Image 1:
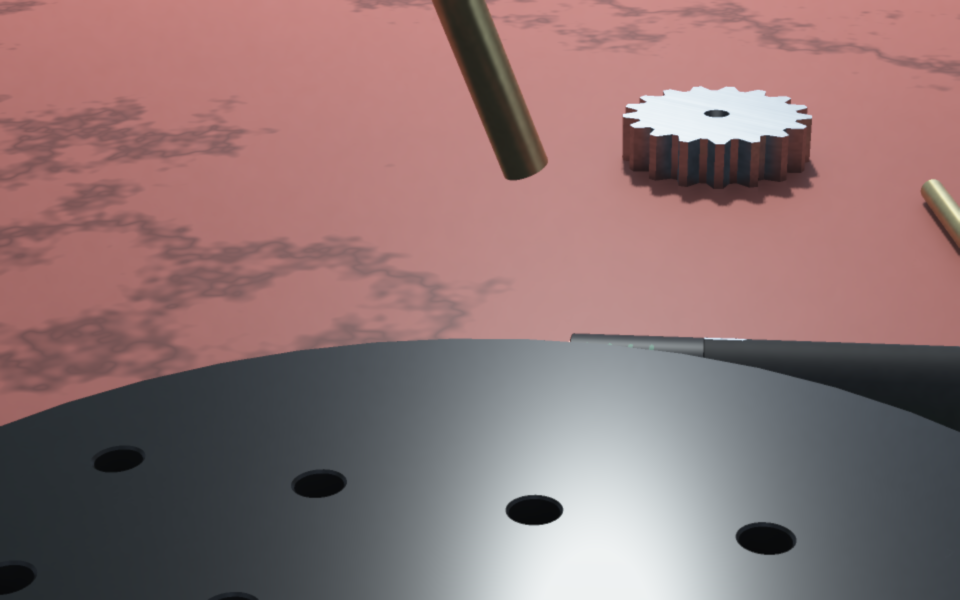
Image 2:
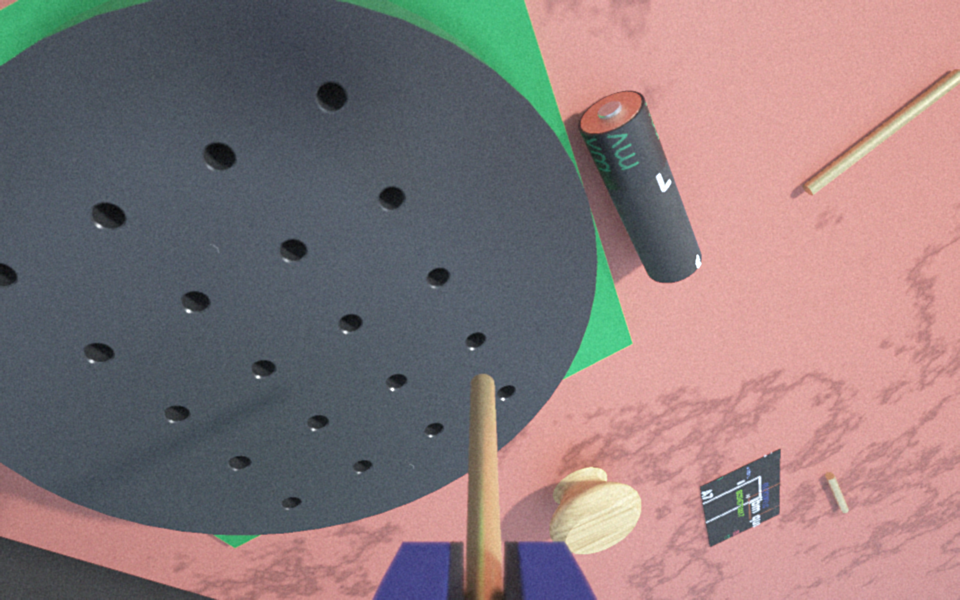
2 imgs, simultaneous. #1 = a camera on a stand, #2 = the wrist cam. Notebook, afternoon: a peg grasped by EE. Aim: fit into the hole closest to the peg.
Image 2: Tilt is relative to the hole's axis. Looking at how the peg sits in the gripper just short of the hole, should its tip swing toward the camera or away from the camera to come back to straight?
Its tip should swing 16° toward the camera.
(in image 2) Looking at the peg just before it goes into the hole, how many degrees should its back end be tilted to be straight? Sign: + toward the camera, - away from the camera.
-16°
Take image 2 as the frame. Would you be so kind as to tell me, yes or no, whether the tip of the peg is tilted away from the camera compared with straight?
Yes
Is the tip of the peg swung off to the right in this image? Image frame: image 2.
Yes.
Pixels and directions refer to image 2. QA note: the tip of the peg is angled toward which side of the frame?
Right
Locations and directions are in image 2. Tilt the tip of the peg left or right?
Left
